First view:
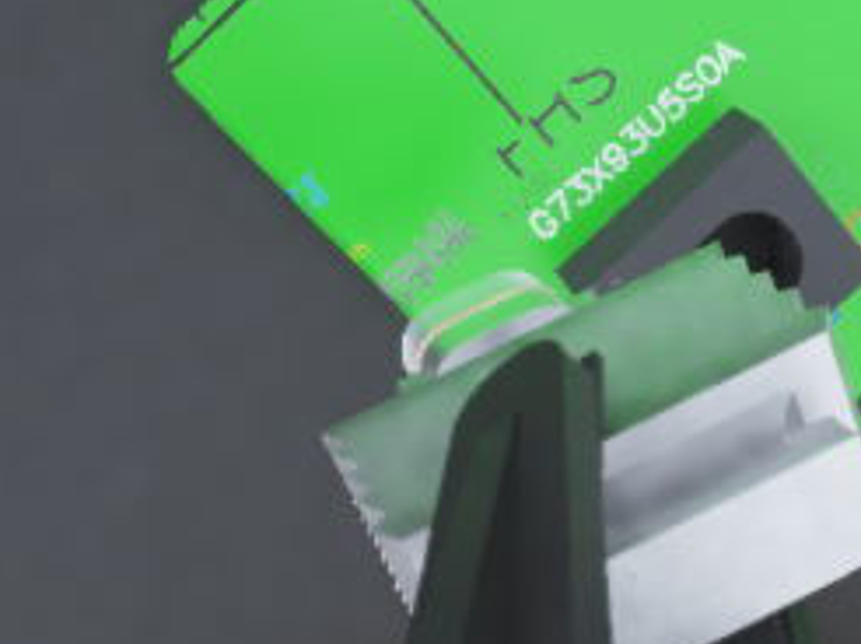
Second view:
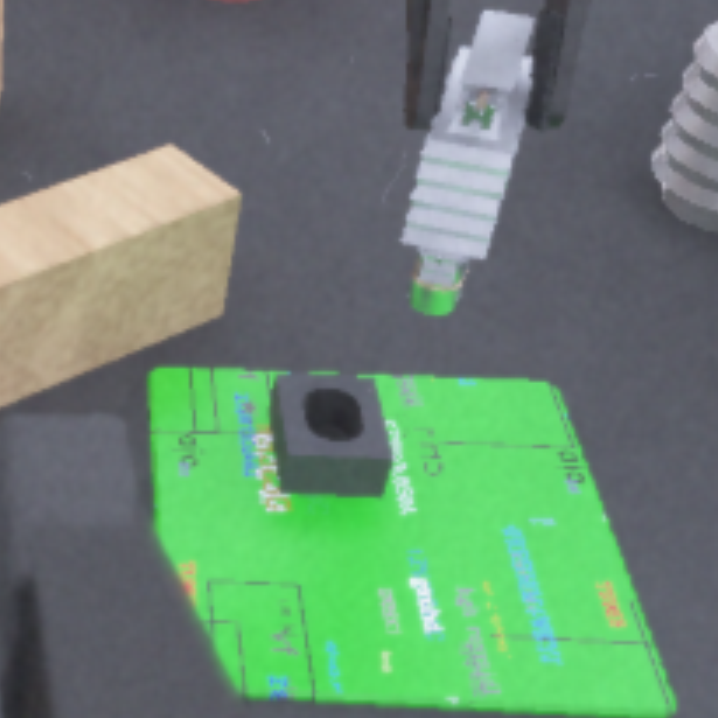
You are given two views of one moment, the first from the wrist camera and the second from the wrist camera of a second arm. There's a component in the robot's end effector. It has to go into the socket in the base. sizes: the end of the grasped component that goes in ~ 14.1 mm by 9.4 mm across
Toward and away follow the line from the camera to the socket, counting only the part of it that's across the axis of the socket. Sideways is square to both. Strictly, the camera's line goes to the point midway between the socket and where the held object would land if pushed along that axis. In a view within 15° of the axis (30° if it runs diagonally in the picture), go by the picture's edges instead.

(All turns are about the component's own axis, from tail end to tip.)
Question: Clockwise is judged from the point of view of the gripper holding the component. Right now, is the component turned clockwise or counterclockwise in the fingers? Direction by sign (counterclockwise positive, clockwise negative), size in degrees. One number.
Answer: -21

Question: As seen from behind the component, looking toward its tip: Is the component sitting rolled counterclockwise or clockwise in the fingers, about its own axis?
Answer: clockwise

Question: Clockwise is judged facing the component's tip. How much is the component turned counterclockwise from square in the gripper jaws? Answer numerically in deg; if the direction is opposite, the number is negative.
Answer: 21

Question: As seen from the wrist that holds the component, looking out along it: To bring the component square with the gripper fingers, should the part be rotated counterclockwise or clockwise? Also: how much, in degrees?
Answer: counterclockwise, 21°

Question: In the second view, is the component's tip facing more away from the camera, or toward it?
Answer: away
